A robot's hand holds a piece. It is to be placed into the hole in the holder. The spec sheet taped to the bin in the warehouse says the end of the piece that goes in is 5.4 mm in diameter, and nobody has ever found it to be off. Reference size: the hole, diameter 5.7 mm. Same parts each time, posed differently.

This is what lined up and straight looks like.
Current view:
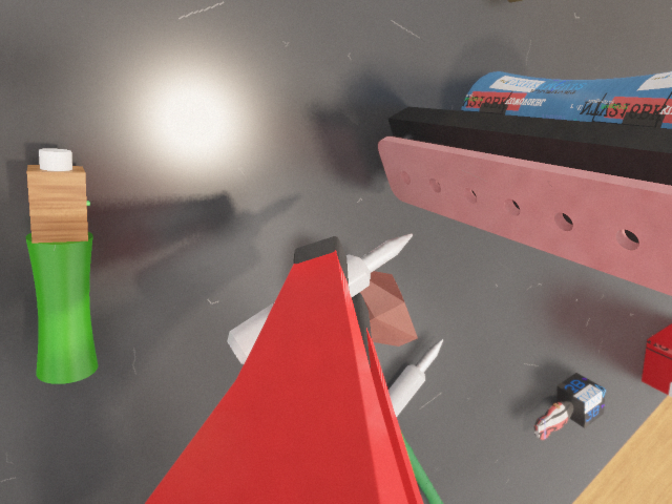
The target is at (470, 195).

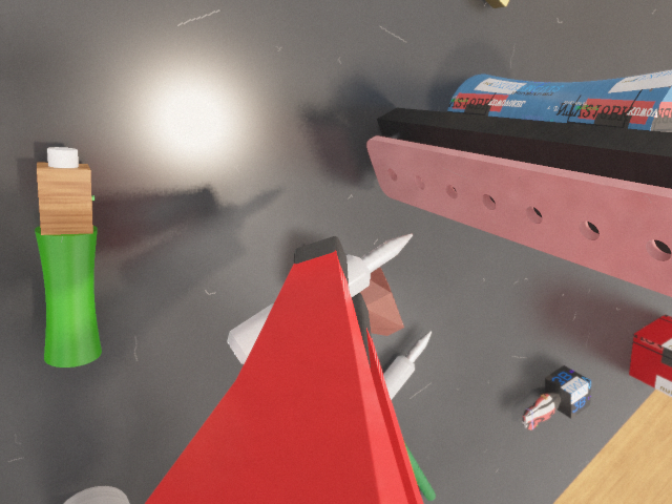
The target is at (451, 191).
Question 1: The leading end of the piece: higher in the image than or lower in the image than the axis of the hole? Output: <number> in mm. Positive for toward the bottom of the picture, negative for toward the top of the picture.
4.6
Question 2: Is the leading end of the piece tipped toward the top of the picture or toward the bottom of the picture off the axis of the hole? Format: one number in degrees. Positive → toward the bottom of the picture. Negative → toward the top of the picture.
0
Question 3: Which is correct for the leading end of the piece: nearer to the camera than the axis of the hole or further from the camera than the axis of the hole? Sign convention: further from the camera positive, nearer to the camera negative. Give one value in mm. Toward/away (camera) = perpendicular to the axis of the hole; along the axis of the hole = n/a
-10.2

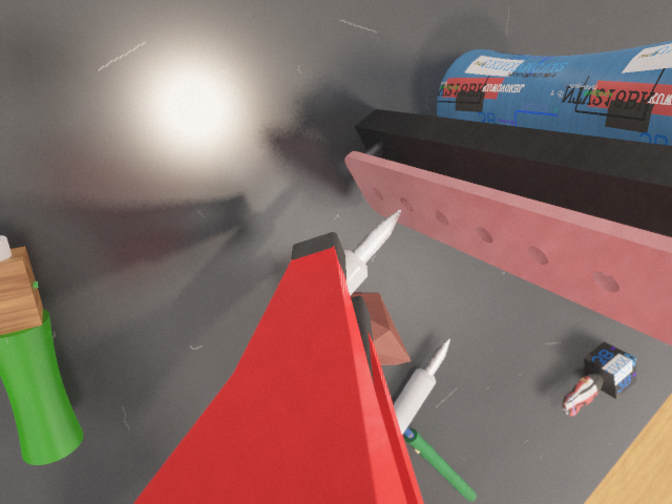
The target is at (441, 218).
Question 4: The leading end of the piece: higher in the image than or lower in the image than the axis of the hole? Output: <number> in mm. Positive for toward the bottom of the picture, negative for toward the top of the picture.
-9.6
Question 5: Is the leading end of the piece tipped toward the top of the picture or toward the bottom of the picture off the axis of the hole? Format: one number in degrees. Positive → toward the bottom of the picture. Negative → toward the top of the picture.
-7
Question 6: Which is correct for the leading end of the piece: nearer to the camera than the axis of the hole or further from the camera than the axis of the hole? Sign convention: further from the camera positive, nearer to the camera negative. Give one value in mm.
1.8

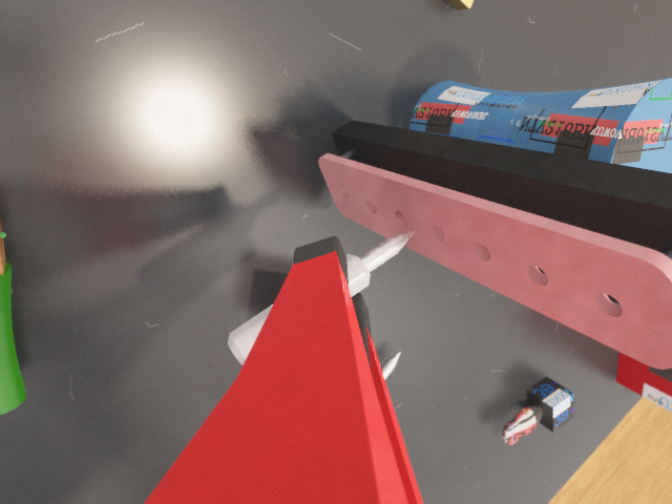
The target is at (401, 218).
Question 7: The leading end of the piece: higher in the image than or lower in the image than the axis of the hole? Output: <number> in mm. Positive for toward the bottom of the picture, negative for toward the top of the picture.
5.4
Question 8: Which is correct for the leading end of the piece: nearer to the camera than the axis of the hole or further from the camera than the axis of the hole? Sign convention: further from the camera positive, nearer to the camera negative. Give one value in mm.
-6.1

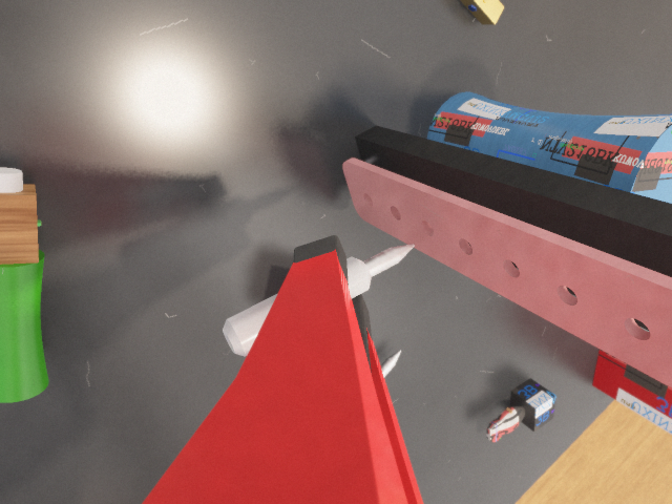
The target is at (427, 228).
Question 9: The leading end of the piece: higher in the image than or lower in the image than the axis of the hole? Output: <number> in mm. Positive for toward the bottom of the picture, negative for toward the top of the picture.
2.1
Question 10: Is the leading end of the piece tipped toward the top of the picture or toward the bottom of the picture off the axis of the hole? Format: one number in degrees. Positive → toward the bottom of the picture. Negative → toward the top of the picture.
5
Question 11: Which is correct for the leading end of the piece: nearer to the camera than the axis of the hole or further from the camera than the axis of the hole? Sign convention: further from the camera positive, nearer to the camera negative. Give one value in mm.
-4.8

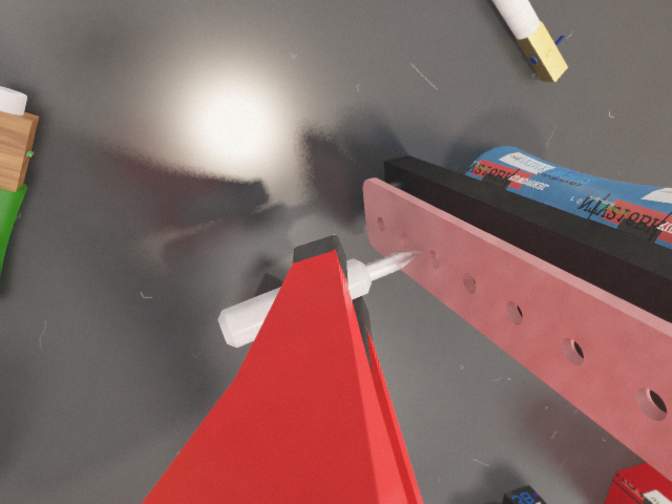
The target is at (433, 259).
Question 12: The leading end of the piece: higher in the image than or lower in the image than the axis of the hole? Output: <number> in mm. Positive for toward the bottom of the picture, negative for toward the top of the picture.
-3.5
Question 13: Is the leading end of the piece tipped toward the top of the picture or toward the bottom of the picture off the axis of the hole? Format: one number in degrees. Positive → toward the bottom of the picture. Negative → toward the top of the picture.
-6
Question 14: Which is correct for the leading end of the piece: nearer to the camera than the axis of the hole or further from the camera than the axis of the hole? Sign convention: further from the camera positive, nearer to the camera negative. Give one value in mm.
5.9
